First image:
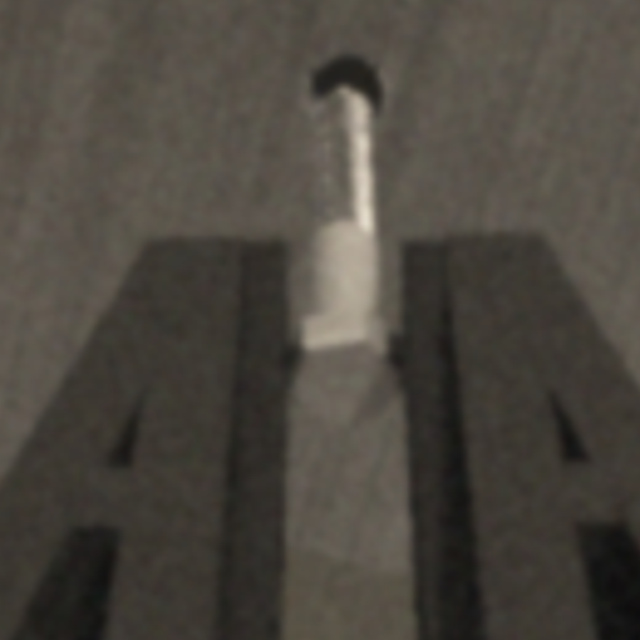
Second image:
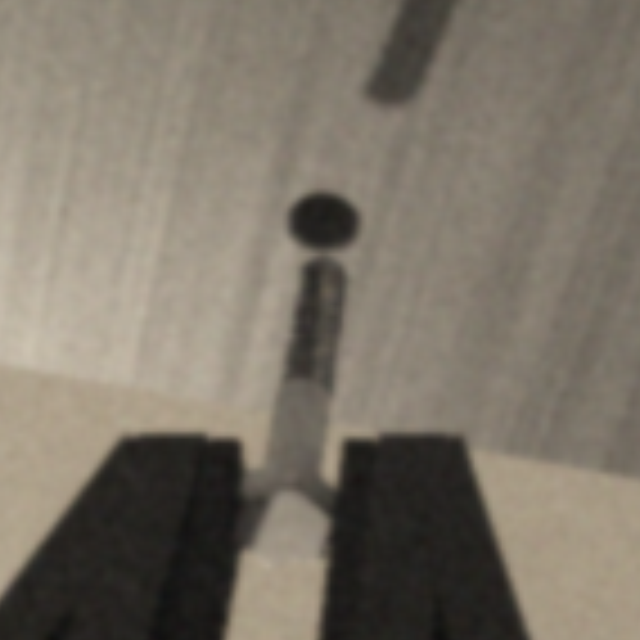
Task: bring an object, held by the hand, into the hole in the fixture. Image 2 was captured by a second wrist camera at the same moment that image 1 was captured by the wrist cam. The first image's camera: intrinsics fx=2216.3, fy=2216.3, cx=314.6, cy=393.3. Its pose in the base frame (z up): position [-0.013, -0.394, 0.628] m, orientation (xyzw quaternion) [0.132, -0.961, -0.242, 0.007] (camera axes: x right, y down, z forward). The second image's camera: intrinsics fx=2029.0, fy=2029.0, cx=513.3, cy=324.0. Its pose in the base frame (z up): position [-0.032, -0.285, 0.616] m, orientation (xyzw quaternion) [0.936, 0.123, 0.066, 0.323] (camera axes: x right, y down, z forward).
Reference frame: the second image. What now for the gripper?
Swing the object's back end 3° right and 7° to the far side, pivoting on its tip. Shift the object 1 mm to the near side. Then slide it straight in.
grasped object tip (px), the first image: [342, 116]
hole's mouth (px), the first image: [346, 95]
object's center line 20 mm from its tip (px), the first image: [345, 335]
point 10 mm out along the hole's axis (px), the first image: [338, 167]
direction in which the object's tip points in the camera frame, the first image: [0.00, -0.57, 0.82]
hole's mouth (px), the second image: [324, 222]
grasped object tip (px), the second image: [322, 276]
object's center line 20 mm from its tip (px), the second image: [289, 482]
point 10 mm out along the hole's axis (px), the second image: [319, 328]
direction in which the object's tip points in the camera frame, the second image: [0.00, -0.52, 0.85]
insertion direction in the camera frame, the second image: [-0.04, -0.62, 0.78]
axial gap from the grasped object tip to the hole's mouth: 5 mm
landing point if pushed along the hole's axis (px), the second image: [325, 230]
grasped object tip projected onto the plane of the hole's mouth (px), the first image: [346, 85]
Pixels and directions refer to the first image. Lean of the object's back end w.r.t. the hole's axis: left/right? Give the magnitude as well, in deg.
right, 3°
